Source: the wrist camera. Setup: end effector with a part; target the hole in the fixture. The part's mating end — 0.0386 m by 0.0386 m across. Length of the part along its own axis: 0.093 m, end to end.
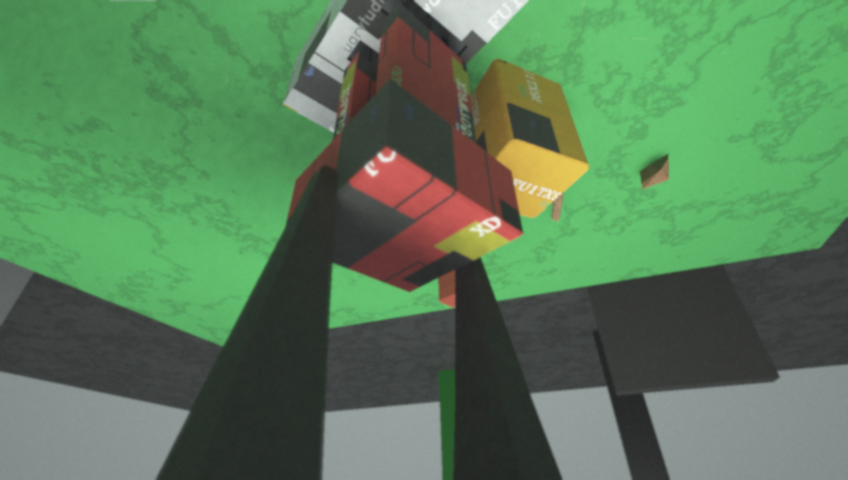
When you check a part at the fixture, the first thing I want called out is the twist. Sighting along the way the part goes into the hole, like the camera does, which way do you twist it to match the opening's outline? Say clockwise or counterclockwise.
counterclockwise

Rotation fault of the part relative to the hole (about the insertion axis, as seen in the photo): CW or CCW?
CW

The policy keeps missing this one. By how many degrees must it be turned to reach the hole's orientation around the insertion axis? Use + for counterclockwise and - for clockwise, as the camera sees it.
3°

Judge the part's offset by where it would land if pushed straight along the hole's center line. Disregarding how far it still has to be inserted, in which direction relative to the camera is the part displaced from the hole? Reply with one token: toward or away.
away
